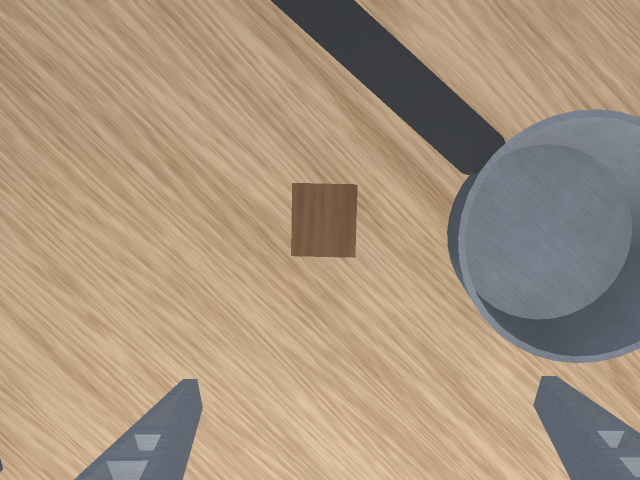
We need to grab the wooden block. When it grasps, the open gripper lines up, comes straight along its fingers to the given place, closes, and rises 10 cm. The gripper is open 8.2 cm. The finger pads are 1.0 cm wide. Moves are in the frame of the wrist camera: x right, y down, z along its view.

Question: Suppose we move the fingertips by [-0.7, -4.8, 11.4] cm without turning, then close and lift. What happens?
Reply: It's held firmly, and lifts cleanly.

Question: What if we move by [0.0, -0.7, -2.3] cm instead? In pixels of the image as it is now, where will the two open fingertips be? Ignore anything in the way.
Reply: [164, 401] and [603, 398]

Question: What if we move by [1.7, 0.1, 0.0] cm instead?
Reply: [271, 396] and [609, 394]
